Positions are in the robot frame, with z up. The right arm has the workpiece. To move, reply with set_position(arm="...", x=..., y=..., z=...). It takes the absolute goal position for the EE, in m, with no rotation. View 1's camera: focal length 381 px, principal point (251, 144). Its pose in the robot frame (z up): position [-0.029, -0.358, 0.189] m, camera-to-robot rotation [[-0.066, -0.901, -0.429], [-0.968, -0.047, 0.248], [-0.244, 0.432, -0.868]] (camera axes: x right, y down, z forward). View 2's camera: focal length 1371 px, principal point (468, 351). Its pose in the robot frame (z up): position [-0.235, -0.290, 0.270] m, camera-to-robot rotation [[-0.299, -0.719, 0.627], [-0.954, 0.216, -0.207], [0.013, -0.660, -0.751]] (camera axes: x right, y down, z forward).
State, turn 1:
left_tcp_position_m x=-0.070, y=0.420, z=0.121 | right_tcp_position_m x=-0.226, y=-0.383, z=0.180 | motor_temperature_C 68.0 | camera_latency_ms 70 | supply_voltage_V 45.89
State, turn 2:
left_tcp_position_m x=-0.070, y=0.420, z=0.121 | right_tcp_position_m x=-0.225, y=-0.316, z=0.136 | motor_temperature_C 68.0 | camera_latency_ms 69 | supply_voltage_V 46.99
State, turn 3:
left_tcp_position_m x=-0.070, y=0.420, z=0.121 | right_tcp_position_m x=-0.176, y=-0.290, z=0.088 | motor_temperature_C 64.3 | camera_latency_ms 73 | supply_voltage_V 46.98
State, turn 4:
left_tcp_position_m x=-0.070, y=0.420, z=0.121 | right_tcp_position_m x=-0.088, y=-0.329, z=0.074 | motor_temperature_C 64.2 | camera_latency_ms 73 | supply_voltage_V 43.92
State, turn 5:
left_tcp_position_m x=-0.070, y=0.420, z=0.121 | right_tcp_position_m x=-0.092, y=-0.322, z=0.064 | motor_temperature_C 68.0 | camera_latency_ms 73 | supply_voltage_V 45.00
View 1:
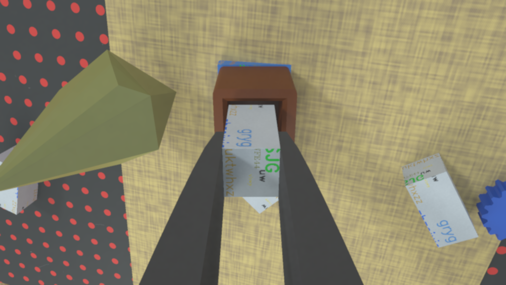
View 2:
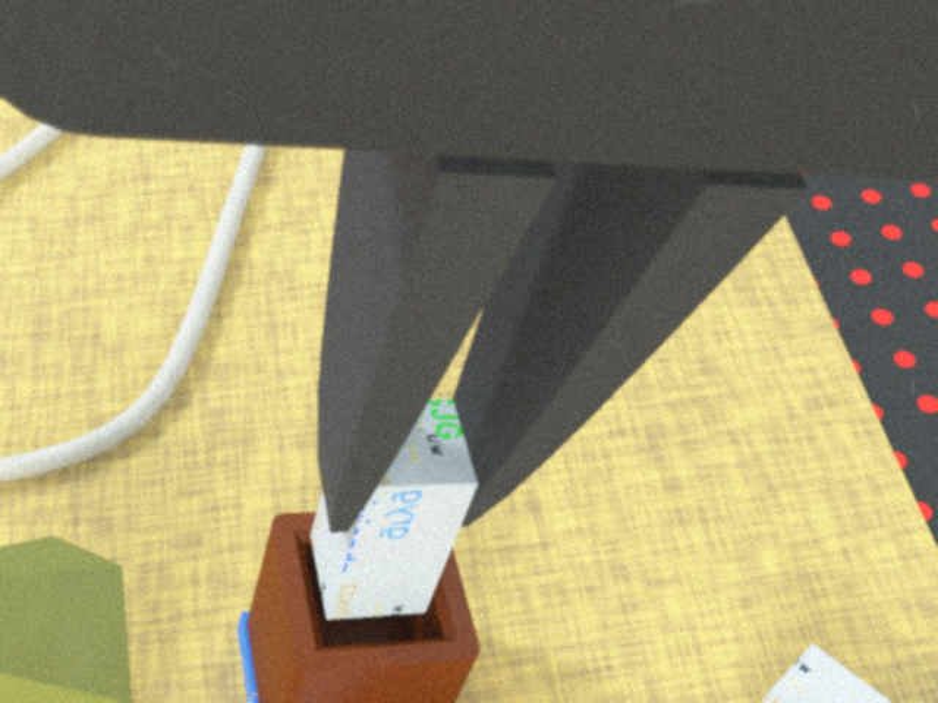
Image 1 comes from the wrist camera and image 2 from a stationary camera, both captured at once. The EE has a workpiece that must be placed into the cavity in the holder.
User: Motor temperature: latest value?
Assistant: 68.0 C

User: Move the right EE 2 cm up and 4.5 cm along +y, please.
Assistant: set_position(arm="right", x=-0.092, y=-0.277, z=0.084)

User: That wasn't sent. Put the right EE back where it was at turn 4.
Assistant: set_position(arm="right", x=-0.088, y=-0.329, z=0.074)

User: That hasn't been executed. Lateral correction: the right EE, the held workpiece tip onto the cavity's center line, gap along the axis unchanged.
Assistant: set_position(arm="right", x=-0.094, y=-0.323, z=0.064)
